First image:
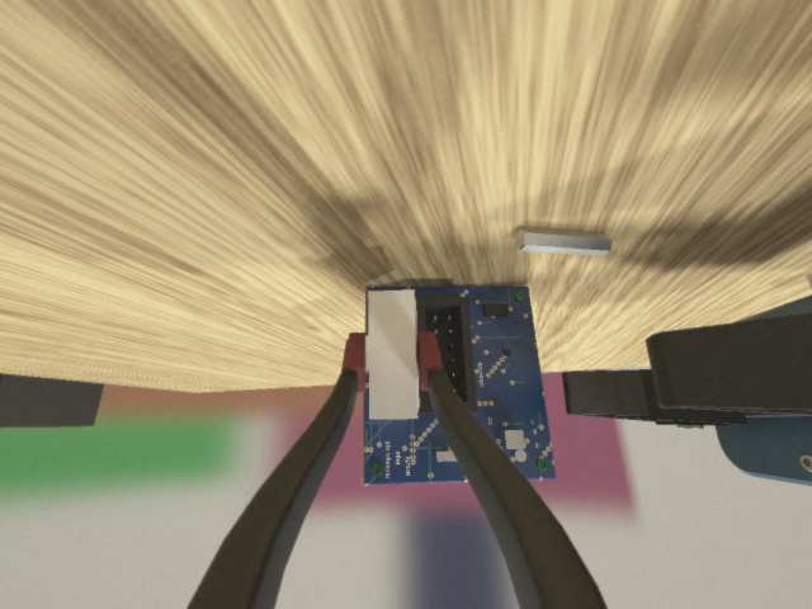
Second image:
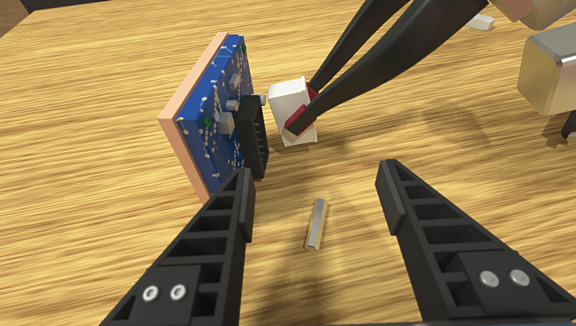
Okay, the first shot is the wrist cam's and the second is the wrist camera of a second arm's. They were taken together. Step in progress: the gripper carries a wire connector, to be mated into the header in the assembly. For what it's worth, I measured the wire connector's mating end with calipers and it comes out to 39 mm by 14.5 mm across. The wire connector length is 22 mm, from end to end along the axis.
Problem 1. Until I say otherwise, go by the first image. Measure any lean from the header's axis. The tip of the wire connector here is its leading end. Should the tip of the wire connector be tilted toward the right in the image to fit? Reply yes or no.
no

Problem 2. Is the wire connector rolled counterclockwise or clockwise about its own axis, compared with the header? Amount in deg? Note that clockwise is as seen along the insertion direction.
0°
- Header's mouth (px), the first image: (445, 351)

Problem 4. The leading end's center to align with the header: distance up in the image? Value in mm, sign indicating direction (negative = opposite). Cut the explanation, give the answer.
+2

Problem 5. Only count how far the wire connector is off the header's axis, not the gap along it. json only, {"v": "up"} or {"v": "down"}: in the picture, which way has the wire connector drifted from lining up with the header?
{"v": "down"}
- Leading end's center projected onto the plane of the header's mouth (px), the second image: (267, 117)
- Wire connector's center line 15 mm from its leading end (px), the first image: (394, 353)
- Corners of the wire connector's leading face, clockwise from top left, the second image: (268, 85), (284, 132), (284, 146), (267, 98)
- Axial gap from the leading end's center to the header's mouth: 6 mm

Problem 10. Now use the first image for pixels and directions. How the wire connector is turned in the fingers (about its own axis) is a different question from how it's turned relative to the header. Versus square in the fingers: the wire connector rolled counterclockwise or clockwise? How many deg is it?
Counterclockwise, 1°
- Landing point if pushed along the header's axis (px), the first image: (398, 357)
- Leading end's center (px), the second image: (276, 117)
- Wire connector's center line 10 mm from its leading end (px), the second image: (292, 114)
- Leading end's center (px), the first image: (398, 353)

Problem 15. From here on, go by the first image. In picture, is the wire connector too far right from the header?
No

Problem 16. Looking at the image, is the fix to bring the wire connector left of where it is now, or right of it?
The fix is to bring it right.

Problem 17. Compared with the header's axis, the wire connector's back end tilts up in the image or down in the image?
Down
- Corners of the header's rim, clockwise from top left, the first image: (424, 305), (460, 305), (467, 402), (428, 403)
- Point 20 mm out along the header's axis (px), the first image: (454, 340)
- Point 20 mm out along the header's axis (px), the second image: (294, 140)
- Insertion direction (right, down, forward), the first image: [-0.05, 0.33, 0.94]
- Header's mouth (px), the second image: (262, 139)
